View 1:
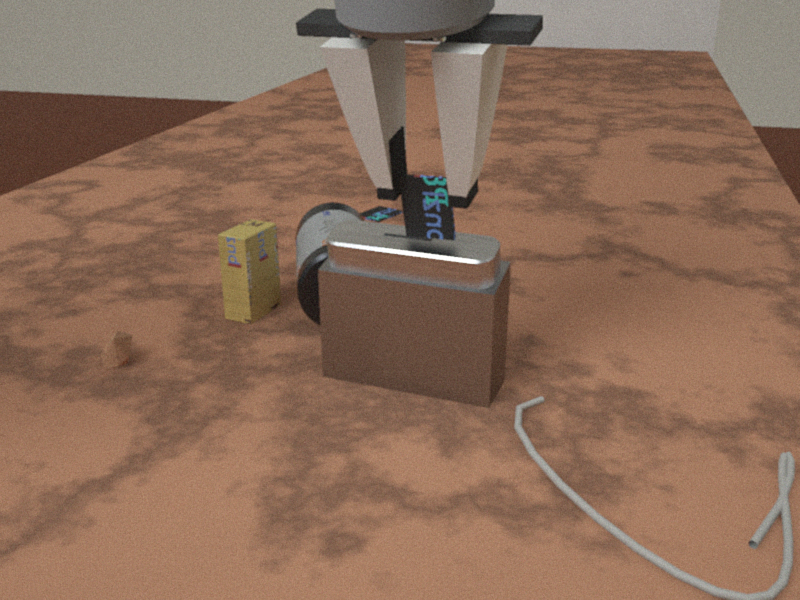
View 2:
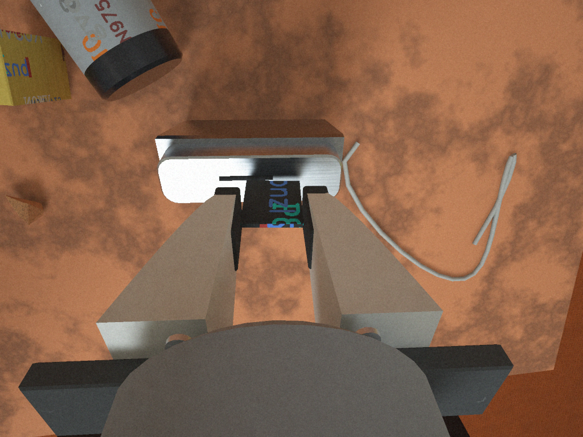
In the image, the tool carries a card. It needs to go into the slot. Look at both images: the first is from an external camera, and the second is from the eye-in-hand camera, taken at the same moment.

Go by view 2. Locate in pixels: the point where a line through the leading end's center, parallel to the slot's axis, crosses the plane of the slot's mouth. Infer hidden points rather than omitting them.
(273, 179)
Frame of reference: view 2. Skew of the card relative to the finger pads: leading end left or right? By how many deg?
right, 2°
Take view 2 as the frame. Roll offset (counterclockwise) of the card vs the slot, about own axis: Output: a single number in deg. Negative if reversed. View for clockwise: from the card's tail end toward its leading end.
0
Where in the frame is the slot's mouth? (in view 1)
(407, 237)
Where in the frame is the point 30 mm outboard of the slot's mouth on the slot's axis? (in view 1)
(402, 180)
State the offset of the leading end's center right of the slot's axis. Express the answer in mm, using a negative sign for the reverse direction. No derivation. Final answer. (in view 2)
12.3
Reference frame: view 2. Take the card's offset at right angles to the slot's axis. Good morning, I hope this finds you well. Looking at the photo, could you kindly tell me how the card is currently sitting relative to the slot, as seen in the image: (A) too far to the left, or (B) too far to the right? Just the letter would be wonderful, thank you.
B
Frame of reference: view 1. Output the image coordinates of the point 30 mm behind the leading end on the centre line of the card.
(424, 180)
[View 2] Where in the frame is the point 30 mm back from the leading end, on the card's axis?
(271, 222)
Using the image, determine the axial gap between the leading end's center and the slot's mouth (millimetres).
2.2 mm
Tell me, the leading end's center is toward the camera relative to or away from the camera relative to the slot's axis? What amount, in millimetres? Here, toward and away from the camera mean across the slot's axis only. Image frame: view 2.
away, 0.2 mm
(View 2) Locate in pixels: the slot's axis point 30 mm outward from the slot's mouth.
(242, 215)
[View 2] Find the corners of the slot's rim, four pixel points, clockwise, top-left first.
(218, 176), (272, 175), (272, 180), (219, 181)
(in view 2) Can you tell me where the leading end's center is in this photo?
(273, 182)
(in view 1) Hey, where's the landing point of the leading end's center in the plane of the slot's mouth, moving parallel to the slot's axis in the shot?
(431, 241)
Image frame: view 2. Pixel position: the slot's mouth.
(246, 178)
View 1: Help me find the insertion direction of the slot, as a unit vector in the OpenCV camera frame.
[0.08, 0.82, 0.56]
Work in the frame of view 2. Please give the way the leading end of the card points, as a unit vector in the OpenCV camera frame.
[-0.03, -0.61, 0.80]
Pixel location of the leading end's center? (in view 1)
(430, 237)
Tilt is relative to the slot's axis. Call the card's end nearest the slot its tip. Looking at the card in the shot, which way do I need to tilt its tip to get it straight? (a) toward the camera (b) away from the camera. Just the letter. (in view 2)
b
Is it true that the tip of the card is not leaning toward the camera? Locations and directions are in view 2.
No
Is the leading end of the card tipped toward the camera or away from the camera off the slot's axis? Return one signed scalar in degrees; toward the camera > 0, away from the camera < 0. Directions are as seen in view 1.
-1
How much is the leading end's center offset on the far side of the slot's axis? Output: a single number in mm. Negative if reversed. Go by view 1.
-5.6
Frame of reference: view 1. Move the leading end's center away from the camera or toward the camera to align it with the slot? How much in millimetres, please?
away, 5.6 mm
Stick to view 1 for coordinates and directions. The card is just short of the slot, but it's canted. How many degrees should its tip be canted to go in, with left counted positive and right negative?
+2°
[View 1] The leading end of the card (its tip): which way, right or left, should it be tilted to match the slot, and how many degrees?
Left, 2°
